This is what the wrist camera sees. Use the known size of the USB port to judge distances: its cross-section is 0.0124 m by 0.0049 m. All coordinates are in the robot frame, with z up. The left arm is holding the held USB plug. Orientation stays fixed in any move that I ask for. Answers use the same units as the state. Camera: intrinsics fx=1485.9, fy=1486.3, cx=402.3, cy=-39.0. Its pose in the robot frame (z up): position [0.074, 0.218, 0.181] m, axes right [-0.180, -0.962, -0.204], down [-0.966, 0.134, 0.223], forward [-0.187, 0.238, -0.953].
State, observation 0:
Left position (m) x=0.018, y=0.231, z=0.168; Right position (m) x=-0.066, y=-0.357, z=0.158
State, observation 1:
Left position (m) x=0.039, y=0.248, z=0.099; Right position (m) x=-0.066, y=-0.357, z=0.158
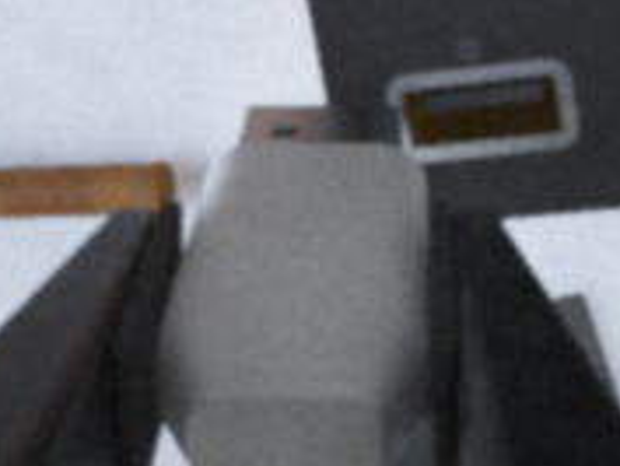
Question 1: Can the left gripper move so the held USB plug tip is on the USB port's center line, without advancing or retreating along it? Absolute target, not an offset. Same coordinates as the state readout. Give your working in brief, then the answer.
Now at x=0.039, y=0.248, z=0.099
Move by x=-0.001, y=-0.011, z=0.000
x: 0.039 - 0.001 = 0.038
y: 0.248 - 0.011 = 0.237
z: 0.099 + 0.000 = 0.099
So: x=0.038, y=0.237, z=0.099
